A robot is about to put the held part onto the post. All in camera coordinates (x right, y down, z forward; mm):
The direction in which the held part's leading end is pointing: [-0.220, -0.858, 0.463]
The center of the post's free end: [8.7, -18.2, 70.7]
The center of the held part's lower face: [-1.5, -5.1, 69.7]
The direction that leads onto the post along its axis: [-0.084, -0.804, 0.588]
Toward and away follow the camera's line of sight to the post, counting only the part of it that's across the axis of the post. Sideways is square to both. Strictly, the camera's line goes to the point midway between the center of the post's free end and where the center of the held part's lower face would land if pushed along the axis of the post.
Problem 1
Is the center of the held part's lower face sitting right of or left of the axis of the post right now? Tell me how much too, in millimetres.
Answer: left, 12.0 mm

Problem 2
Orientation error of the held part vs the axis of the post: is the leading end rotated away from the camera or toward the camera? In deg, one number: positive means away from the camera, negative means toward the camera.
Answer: -9

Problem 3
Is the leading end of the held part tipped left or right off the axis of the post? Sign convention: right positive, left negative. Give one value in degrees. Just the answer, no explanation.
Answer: -7

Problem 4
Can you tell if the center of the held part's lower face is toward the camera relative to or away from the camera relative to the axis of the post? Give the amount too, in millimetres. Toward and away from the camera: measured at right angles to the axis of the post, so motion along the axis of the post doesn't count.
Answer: away, 5.1 mm
